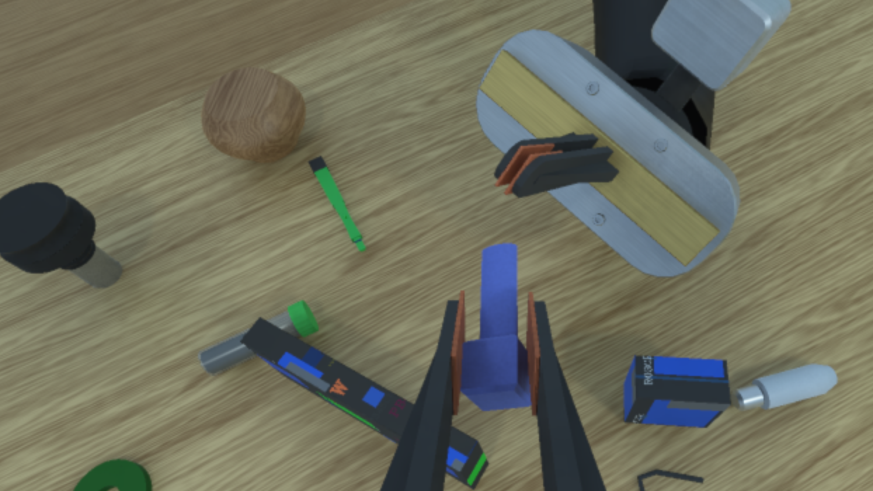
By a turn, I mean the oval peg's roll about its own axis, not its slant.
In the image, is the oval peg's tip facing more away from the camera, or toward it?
Away

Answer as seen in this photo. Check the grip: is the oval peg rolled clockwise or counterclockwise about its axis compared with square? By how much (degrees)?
Counterclockwise, 20 degrees

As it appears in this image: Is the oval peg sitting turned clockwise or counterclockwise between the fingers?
Counterclockwise
